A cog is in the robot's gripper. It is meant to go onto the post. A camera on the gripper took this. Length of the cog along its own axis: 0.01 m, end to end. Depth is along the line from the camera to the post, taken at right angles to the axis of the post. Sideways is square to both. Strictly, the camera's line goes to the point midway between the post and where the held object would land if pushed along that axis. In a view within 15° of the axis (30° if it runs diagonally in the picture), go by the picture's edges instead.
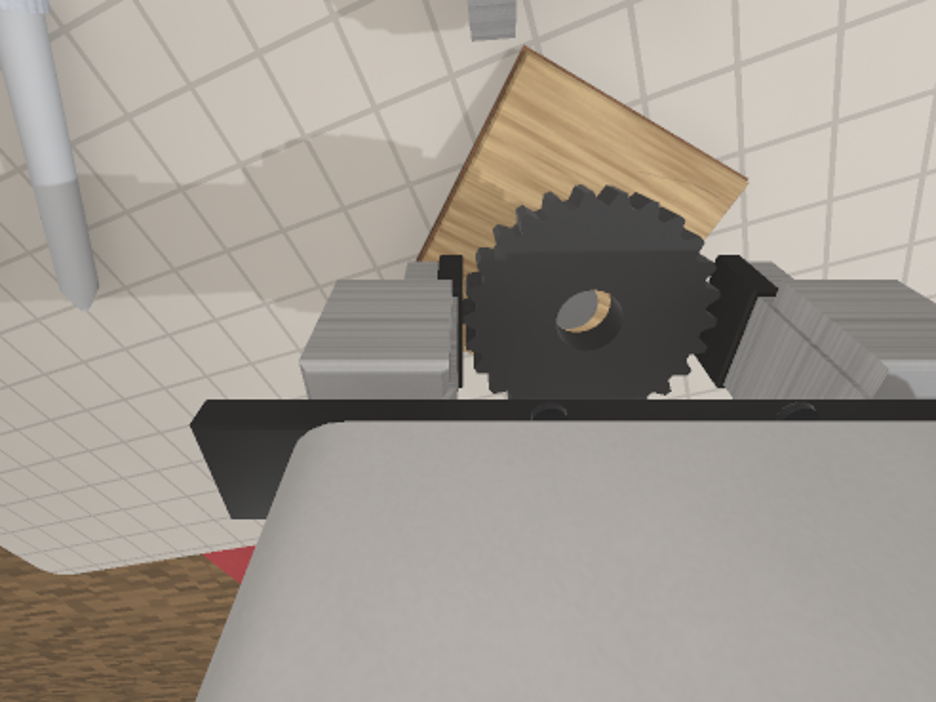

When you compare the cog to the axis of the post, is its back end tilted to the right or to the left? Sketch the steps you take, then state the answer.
Leading end at [579, 304]
10 mm back along its center line: [589, 321]
If it were straight, that would be at [589, 324]
The difference has a component of 1.5 px to the right
At about 4.54 px/mm, that's 1.5 / 4.54 = 0.3 mm
Its back end leans asin(0.3 / 10) = 2° that way, so its leading end points to the left
Answer: right
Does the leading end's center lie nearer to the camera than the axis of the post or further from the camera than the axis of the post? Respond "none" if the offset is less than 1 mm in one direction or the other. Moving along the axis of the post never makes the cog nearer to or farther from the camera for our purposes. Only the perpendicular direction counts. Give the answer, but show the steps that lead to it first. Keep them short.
Leading end at [579, 304], post at [571, 305]
Gap along the axis ≈ 2.2 mm
Pushed straight on, it lands at [577, 300]
Its miss has a component of 2.1 px nearer to the camera
Scale that way ≈ 3.47 px/mm
Offset = 2.1 / 3.47 = 0.6 mm
Answer: none
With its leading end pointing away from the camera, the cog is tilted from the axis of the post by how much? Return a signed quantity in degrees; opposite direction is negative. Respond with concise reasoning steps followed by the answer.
If it were straight, the cog would be seen about 30° from end-on
It's seen about 27° from end-on
Its back end leans 30 - 27 = 3° nearer to the camera, so its leading end points further from the camera
Answer: +3
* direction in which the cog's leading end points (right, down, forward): [0.00, -0.41, 0.91]
